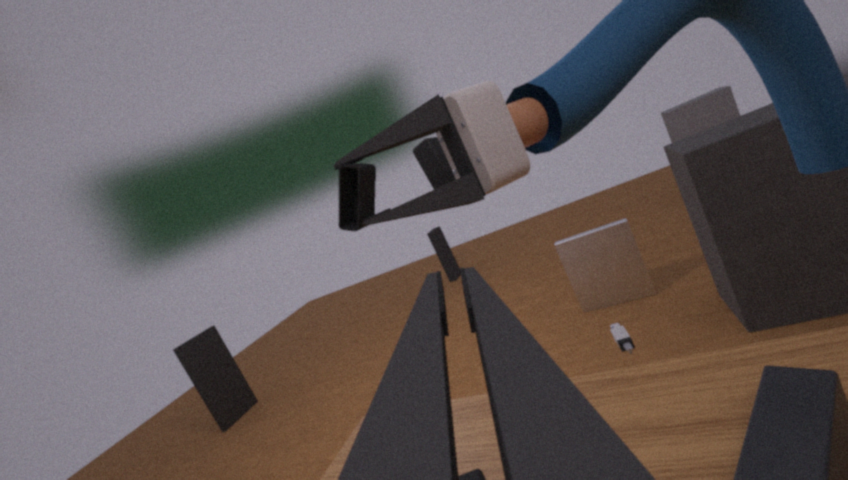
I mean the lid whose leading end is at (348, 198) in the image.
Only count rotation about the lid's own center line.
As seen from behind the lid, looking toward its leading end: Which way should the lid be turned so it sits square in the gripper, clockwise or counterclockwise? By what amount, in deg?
Clockwise, 29.2°

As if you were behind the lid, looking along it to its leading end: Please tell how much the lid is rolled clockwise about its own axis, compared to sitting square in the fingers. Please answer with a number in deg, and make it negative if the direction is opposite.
-29.2

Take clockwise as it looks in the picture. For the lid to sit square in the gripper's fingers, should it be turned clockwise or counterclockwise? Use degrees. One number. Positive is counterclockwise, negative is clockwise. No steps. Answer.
29.2

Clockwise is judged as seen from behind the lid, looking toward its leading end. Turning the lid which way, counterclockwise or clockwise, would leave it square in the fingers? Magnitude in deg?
Clockwise, 29.2°

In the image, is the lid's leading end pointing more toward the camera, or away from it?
Toward
